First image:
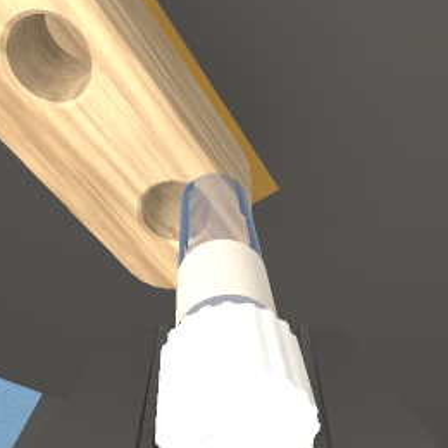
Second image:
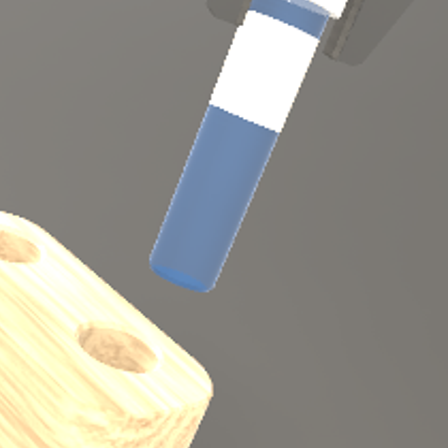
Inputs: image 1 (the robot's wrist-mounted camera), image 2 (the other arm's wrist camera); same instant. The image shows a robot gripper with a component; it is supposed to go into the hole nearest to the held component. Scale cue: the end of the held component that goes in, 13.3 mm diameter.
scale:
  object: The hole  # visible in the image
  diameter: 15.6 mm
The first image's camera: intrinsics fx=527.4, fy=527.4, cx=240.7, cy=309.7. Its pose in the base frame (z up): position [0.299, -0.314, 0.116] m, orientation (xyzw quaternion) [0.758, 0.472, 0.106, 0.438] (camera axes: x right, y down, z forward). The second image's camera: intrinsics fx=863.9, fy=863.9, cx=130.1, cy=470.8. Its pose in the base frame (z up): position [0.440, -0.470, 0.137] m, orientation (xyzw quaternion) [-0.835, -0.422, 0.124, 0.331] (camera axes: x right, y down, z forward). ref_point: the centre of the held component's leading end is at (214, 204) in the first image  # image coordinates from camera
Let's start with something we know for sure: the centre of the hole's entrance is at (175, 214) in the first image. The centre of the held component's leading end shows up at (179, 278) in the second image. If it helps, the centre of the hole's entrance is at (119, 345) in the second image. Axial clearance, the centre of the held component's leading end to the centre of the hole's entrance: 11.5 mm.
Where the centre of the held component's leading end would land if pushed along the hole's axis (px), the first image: (215, 175)
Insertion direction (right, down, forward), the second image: [-0.31, 0.76, 0.57]
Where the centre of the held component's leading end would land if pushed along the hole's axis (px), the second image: (159, 330)
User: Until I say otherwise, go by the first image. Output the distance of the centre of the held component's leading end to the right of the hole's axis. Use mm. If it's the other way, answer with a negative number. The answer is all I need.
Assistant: 7.9
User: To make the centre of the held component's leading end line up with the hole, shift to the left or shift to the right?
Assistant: Left
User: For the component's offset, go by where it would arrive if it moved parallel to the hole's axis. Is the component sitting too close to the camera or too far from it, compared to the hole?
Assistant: Too close
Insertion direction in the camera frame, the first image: [-0.01, -0.67, 0.74]
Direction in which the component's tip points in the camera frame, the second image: [-0.35, 0.84, 0.42]
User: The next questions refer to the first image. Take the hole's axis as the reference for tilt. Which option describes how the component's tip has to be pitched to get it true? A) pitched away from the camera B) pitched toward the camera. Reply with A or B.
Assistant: B
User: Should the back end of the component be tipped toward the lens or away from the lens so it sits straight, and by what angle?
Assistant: Away from the lens, 10°
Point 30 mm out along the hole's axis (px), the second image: (174, 193)
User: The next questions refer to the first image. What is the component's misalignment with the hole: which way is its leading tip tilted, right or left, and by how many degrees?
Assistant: Left, 3 degrees
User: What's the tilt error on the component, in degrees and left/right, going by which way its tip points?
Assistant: 3° left
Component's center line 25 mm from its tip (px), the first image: (220, 263)
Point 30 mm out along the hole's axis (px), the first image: (161, 302)
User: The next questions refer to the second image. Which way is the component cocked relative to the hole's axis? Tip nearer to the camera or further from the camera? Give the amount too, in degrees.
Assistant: 10° nearer
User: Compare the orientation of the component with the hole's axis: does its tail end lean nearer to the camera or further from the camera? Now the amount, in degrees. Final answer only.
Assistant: 10° further
